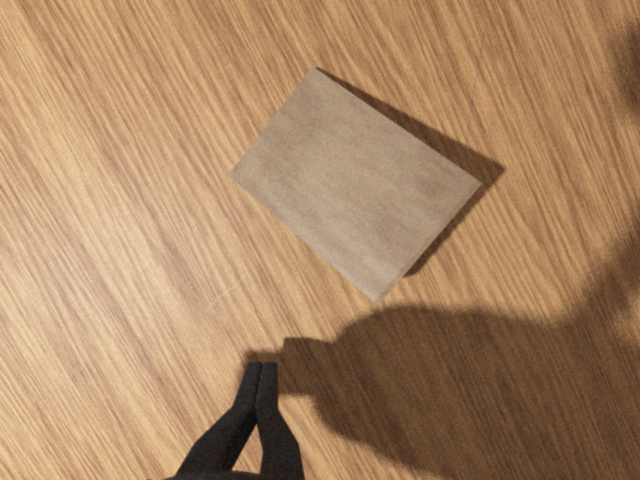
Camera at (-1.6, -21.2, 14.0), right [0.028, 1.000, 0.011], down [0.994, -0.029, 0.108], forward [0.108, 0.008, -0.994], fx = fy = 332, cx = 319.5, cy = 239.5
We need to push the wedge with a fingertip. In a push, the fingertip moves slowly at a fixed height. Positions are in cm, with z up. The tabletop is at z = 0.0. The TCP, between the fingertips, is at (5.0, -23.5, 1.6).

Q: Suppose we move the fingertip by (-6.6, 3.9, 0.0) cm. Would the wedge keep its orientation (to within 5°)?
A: Yes.
